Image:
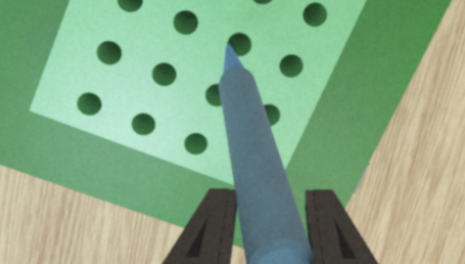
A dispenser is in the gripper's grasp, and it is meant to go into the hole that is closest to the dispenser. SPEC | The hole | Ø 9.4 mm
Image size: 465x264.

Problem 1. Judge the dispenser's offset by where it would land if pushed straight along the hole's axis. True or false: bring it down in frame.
True

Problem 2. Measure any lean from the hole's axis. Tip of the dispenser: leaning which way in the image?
Left

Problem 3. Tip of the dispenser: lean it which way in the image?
Right

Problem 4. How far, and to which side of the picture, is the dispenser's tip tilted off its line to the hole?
4° to the left

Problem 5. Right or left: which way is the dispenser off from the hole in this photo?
It's off to the left.

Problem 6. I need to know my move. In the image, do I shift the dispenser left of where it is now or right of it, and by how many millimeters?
Right of it, 4.2 mm

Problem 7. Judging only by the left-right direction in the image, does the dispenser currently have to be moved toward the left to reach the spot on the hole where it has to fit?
No

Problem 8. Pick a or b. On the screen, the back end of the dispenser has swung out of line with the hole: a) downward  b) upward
a

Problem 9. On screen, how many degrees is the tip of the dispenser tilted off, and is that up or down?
5°, up
